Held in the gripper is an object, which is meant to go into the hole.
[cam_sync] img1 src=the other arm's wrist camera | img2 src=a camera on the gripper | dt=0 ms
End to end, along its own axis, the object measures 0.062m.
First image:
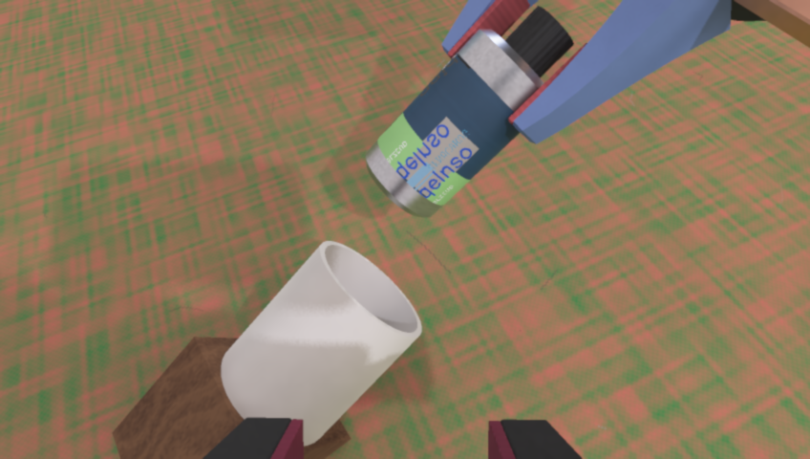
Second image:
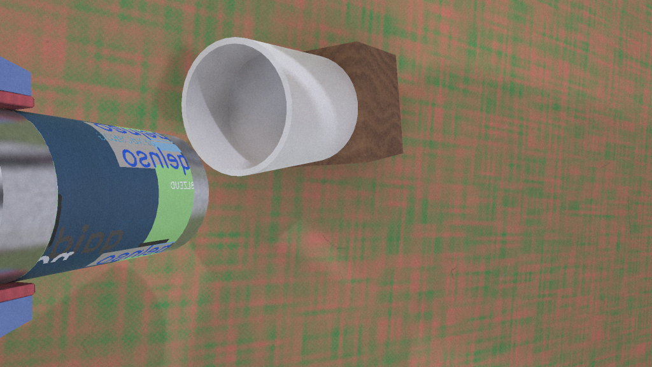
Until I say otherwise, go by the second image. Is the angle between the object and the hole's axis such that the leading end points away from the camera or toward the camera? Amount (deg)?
Away, 6.7°

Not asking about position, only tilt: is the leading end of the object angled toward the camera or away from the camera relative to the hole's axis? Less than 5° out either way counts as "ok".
Away

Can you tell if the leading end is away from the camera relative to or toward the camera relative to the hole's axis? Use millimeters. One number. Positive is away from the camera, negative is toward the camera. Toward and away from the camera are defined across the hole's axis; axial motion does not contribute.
5

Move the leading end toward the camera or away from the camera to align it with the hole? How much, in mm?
Toward, 5 mm

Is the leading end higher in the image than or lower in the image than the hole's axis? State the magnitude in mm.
Lower, 20 mm
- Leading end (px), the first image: (395, 188)
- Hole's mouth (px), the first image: (372, 286)
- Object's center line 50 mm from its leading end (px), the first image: (521, 60)
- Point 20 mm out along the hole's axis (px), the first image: (420, 235)
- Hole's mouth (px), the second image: (233, 108)
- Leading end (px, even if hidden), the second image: (164, 192)
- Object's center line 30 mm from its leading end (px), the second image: (50, 194)
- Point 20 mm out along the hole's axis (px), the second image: (180, 107)
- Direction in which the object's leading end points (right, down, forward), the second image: [0.36, 0.01, 0.93]
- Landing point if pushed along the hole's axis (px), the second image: (227, 179)
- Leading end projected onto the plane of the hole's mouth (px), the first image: (345, 244)
